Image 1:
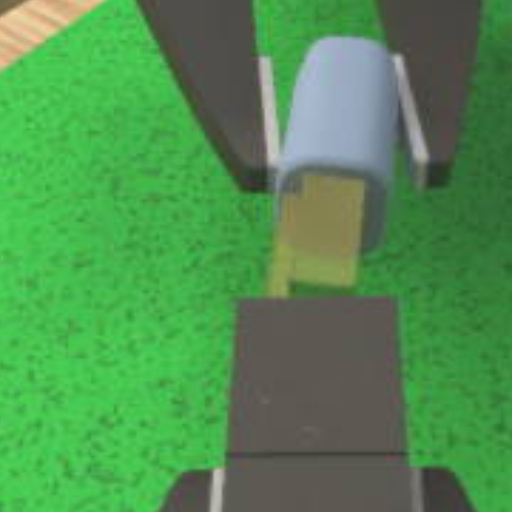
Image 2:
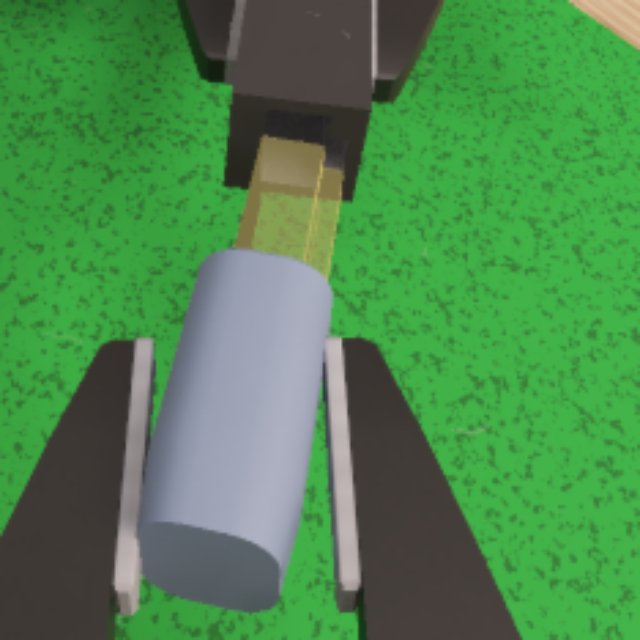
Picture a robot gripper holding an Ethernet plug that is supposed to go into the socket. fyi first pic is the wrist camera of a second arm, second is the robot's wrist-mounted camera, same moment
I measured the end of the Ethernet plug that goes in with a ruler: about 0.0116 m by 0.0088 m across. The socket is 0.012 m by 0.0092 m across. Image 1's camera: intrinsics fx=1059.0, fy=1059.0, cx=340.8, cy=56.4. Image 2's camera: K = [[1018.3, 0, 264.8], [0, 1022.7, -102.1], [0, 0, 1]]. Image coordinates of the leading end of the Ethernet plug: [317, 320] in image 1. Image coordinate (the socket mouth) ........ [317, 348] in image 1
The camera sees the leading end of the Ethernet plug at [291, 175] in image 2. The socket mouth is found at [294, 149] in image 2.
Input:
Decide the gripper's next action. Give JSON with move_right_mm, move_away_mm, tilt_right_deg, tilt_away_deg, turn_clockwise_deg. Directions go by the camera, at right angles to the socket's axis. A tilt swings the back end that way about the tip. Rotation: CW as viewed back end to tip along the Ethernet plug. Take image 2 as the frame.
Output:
{"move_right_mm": 0.0, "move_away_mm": -0.1, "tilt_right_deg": 6, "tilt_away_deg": 0, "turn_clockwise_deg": 4}
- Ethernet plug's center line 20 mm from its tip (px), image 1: [335, 181]
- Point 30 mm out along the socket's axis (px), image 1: [317, 140]
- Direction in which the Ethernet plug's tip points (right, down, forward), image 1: [-0.09, 0.61, -0.79]
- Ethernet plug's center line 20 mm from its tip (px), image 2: [255, 346]
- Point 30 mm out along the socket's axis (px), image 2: [272, 421]
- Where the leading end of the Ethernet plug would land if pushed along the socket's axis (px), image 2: [293, 150]
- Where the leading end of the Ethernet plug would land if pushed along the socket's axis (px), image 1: [317, 348]

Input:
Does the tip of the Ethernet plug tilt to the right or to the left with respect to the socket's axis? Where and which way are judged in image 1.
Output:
Left
